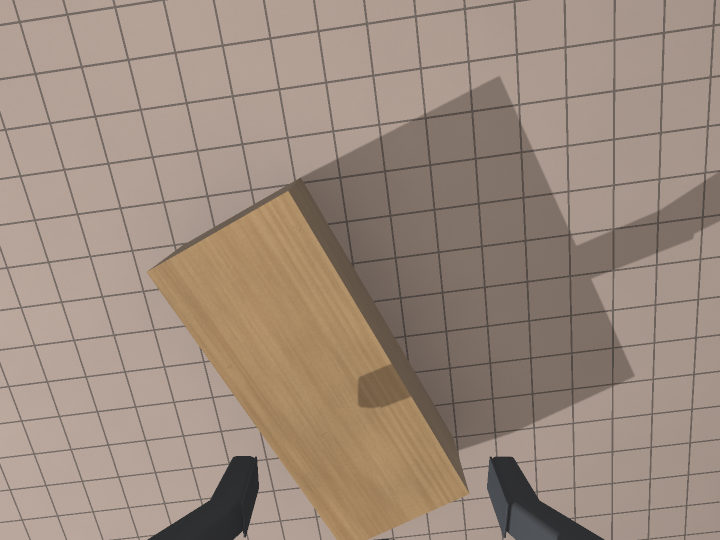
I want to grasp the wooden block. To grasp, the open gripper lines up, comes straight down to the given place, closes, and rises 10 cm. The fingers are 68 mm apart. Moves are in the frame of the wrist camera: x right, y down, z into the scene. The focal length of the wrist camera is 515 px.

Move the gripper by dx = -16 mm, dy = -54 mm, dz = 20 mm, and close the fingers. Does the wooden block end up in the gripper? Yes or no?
No

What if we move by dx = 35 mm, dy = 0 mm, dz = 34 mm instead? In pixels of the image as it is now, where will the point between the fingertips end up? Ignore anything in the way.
(467, 434)
